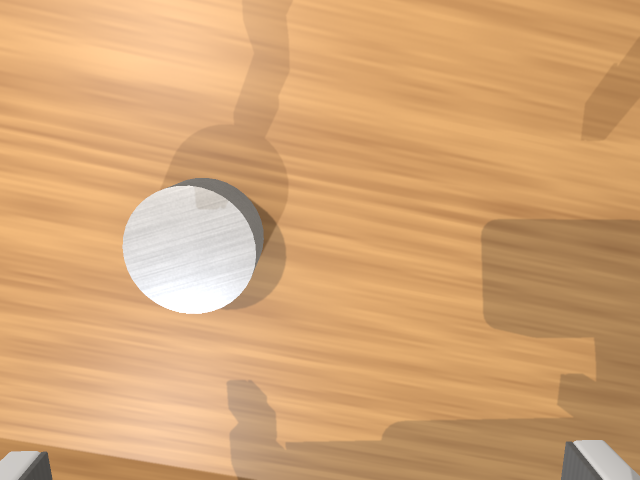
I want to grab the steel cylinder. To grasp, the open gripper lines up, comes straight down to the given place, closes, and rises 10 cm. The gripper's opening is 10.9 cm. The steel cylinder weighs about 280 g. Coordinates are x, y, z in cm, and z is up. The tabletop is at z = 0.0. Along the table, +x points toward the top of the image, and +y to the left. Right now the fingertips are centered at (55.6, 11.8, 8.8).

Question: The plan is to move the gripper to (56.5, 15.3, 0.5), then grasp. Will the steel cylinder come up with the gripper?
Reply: No
